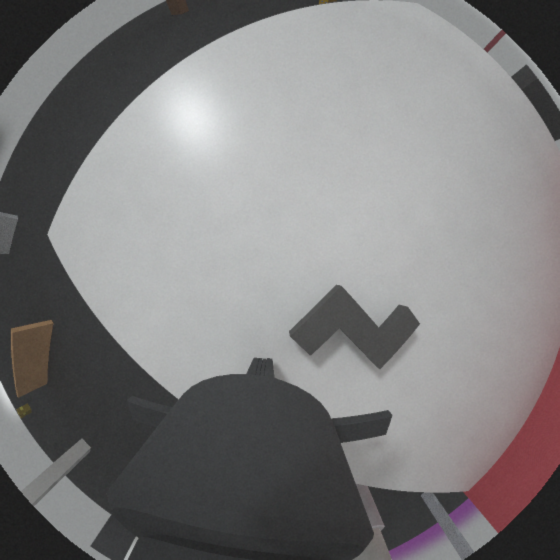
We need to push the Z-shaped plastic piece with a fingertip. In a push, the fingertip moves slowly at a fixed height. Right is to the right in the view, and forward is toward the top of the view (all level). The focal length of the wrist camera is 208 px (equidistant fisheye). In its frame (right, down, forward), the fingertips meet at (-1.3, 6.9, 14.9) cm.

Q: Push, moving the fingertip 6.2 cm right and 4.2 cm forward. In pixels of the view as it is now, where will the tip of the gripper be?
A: (346, 315)

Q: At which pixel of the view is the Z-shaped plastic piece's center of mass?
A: (359, 329)

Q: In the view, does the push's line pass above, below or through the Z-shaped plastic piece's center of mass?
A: Above it

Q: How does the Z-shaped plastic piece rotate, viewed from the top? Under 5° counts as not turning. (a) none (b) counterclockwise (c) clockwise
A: c

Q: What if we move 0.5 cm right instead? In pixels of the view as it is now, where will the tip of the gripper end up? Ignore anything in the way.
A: (269, 369)

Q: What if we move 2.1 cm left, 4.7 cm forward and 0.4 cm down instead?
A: (233, 309)
